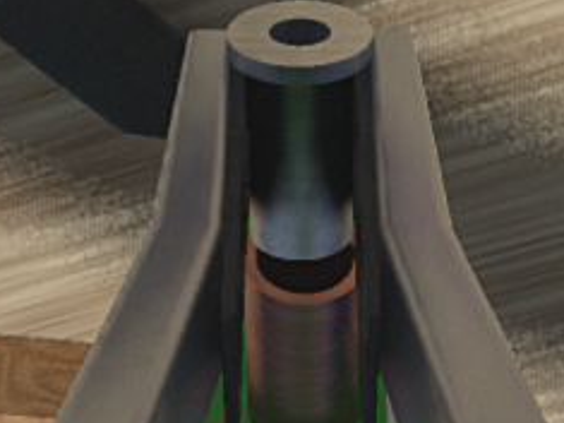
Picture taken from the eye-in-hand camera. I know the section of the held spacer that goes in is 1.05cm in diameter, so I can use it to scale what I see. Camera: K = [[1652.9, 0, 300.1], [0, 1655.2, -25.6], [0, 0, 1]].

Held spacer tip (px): (301, 230)
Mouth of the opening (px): (305, 255)
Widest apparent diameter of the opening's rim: 99 px
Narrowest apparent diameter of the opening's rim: 76 px
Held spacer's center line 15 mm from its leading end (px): (300, 102)
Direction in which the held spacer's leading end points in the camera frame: [0.01, 0.91, 0.42]
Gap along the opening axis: 10.6 mm
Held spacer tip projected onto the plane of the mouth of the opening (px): (301, 297)
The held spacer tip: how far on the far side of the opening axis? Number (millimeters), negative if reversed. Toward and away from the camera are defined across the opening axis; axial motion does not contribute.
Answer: -6.0
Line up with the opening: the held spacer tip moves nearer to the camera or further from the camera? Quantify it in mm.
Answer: 6.0 mm further
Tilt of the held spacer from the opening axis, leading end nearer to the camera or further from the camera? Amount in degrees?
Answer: 15° nearer
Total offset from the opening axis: 6.0 mm
